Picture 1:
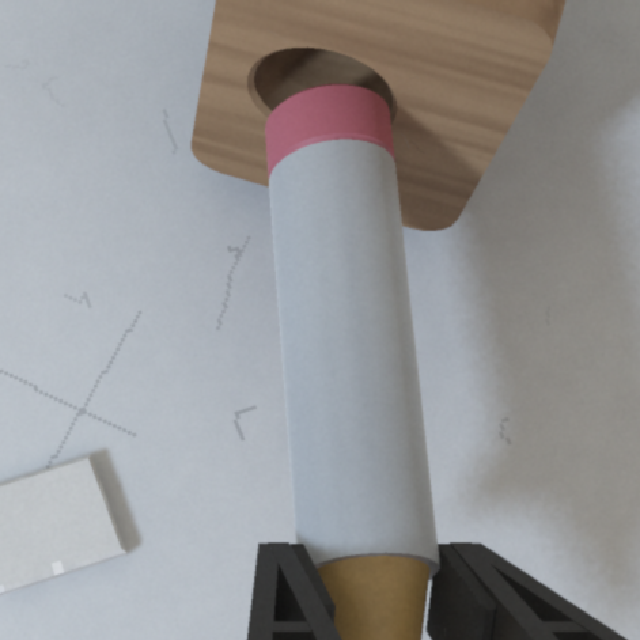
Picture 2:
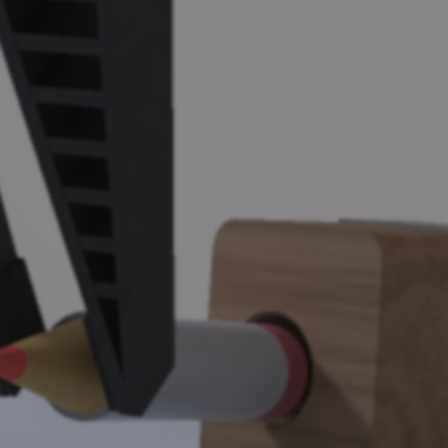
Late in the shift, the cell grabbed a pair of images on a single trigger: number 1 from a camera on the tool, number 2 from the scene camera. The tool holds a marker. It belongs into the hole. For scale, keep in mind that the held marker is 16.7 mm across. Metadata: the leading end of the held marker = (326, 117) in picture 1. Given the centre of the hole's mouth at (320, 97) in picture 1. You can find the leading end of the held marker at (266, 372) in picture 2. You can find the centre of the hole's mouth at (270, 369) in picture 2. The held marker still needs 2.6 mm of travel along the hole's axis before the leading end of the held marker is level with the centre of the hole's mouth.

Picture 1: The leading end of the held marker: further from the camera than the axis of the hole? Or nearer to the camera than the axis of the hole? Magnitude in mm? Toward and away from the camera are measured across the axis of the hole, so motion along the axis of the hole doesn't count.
Further, 0.3 mm
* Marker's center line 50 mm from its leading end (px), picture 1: (357, 453)
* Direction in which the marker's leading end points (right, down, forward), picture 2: [0.39, 0.16, 0.90]
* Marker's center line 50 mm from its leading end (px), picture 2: (134, 367)
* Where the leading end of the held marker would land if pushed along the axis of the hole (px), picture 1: (331, 101)
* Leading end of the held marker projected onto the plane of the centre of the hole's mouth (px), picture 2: (276, 371)
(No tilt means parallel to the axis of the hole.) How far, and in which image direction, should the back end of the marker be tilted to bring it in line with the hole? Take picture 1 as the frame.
19° to the left
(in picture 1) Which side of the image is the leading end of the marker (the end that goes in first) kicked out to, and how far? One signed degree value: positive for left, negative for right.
19°
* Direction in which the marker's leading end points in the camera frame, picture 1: [0.00, -0.94, 0.35]
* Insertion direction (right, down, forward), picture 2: [0.68, 0.10, 0.73]
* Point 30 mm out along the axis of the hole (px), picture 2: (146, 373)
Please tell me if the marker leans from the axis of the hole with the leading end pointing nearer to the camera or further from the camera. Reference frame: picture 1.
Further
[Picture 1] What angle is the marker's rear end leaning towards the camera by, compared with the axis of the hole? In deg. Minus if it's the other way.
4
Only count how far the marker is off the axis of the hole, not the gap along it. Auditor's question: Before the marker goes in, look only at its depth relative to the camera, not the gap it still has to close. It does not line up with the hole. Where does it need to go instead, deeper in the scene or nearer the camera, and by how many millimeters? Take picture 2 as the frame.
Deeper in the scene, 1.5 mm
